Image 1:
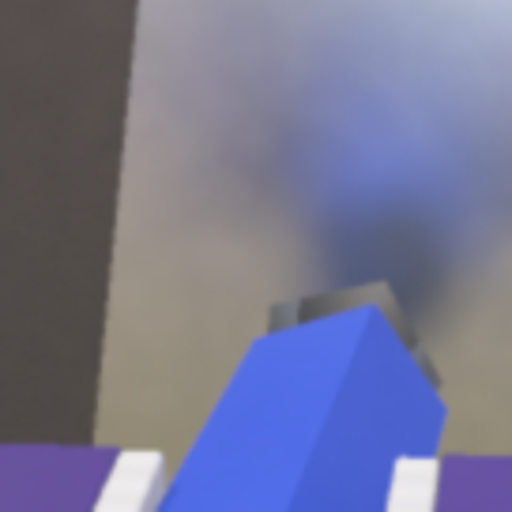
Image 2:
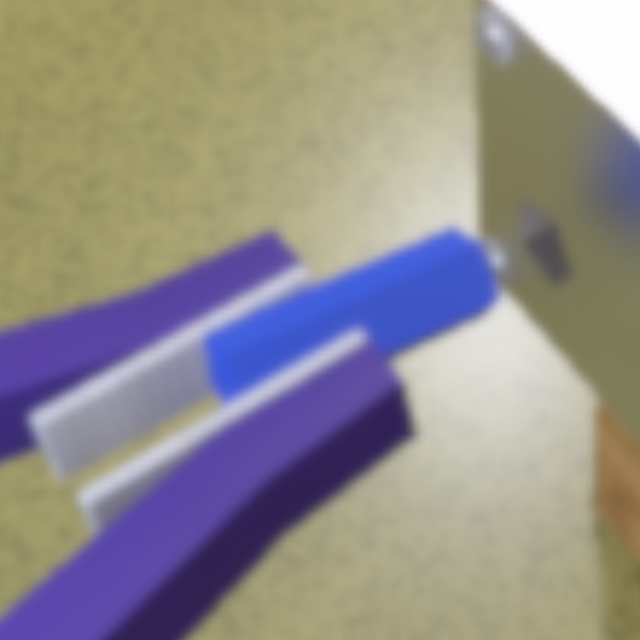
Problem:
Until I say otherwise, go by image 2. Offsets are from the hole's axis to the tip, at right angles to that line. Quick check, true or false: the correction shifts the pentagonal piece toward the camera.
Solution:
False
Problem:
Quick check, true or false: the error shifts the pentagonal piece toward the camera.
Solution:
True
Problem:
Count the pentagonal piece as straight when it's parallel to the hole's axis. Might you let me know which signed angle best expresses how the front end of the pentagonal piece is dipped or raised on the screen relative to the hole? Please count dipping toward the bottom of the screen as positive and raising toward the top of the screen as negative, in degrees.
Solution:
+2.2°
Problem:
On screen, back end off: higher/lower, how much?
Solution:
Higher, 2.2°
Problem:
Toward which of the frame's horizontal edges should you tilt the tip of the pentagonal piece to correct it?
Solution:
Toward the top edge
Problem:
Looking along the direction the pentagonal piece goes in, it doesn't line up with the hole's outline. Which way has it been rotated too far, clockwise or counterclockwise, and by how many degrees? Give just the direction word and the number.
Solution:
counterclockwise 5.3
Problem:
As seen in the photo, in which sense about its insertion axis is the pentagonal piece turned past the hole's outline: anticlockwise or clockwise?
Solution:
anticlockwise
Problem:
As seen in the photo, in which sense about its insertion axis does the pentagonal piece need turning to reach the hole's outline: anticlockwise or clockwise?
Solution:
clockwise
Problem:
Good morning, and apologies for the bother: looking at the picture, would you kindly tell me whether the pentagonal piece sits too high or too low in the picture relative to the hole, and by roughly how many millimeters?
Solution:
Too high, by 1 mm
